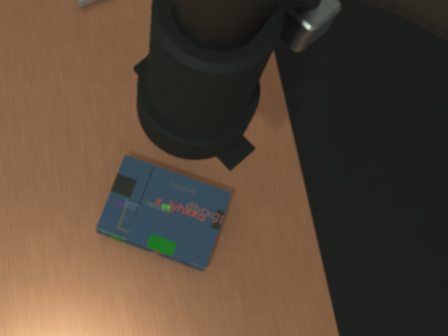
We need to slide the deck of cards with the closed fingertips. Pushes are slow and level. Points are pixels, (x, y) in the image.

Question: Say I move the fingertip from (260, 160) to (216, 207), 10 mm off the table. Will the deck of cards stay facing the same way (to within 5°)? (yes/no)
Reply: no
